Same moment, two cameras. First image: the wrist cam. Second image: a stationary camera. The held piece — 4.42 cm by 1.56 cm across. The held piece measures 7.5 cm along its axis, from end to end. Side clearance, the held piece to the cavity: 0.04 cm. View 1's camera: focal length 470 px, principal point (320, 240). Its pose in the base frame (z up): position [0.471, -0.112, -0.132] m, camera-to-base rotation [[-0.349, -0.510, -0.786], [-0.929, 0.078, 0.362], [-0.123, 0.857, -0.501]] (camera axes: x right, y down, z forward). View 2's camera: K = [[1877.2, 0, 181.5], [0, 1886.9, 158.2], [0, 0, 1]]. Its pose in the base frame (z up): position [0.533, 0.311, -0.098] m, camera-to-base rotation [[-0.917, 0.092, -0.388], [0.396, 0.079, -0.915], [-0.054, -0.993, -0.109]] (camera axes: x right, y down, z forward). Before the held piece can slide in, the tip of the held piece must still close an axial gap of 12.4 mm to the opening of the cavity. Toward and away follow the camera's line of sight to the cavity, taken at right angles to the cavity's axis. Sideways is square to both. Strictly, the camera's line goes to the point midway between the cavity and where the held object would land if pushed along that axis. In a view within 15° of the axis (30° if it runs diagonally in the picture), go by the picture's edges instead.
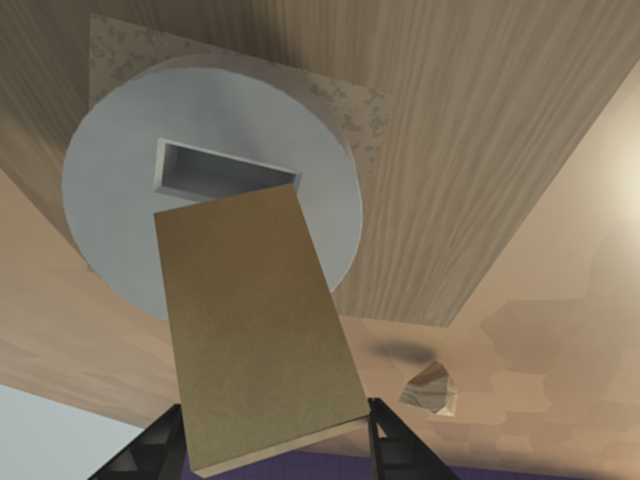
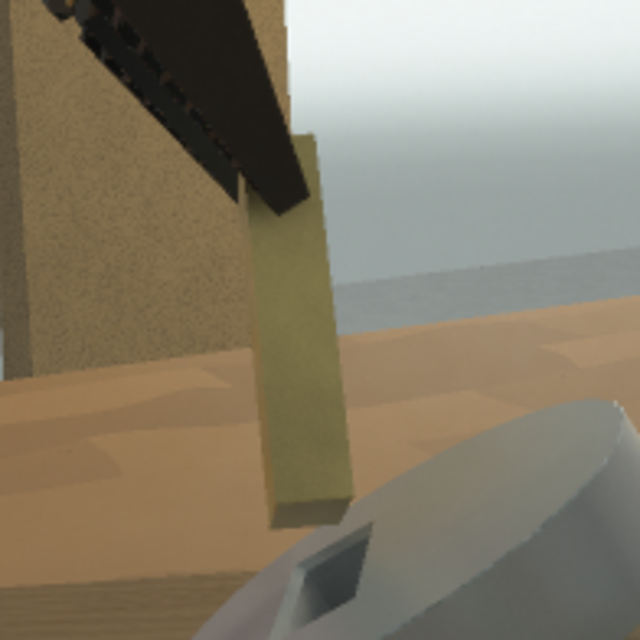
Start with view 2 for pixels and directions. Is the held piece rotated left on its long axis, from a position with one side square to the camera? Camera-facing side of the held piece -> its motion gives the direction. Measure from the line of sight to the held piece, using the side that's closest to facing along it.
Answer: No
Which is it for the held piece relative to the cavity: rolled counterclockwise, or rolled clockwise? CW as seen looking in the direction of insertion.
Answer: Counterclockwise
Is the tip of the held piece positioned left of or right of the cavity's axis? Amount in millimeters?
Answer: Right, 4.8 mm
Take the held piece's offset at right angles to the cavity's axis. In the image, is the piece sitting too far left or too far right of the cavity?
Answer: Right
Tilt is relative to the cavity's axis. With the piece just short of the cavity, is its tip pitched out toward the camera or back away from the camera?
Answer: Out toward the camera
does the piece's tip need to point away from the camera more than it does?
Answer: yes
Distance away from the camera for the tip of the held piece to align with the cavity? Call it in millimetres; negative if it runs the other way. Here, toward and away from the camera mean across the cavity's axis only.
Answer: -1.7
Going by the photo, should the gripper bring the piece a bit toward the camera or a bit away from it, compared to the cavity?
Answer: A bit toward the camera, 1.7 mm.
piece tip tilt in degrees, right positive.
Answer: -27
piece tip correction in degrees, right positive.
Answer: 27
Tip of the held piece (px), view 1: (227, 211)
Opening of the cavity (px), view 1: (227, 182)
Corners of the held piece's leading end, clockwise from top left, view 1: (153, 212), (292, 182), (292, 210), (165, 238)
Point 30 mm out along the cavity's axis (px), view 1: (210, 224)
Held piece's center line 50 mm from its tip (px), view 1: (262, 353)
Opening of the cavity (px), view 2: (323, 580)
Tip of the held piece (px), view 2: (309, 514)
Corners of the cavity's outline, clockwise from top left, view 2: (302, 563), (365, 527), (347, 599), (275, 639)
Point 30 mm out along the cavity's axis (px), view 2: (245, 456)
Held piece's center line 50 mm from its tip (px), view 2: (285, 279)
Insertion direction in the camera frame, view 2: [0.53, 0.85, 0.00]
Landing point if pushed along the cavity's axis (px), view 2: (341, 565)
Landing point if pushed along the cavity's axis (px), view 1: (233, 194)
